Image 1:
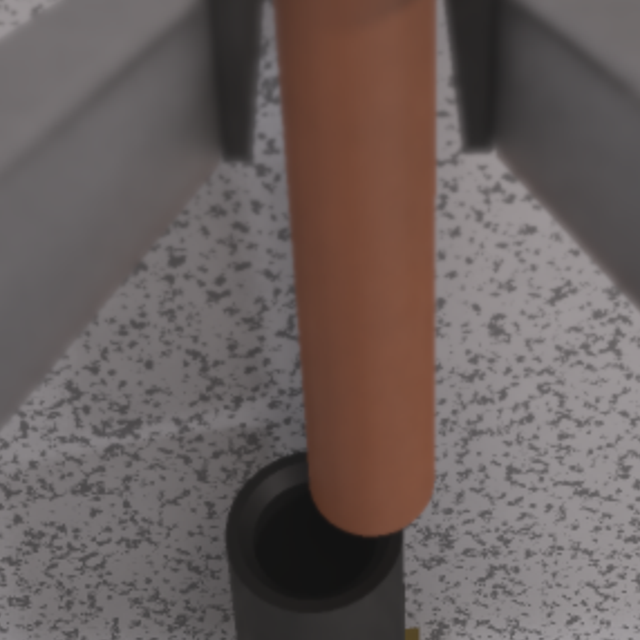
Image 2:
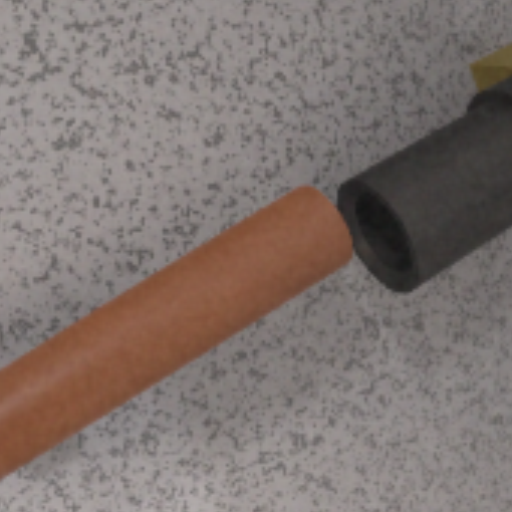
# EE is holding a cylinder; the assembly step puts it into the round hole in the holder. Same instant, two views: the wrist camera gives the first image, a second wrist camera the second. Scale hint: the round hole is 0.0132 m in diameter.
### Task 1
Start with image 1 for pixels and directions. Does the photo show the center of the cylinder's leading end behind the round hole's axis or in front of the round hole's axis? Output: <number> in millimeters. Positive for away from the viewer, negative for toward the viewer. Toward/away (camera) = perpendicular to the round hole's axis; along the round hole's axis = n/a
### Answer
-0.6
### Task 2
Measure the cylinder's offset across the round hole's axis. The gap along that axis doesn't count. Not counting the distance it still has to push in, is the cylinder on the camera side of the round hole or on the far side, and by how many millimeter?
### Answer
On the camera side, 0.6 mm.
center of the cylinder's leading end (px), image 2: (323, 224)
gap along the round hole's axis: 8.4 mm
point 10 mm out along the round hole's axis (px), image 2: (327, 266)
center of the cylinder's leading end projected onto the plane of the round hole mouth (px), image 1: (373, 528)
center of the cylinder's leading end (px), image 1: (372, 477)
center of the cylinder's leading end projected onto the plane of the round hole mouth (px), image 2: (365, 200)
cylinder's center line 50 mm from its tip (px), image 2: (33, 404)
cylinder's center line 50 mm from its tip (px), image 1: (358, 103)
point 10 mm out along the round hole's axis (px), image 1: (311, 466)
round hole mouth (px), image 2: (376, 237)
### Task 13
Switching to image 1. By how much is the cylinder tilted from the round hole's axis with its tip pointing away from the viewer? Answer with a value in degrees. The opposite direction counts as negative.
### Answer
1
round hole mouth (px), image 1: (314, 527)
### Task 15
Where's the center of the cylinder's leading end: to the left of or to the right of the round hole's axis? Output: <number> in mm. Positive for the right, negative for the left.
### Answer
6.2
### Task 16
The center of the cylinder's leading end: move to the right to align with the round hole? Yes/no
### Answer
no
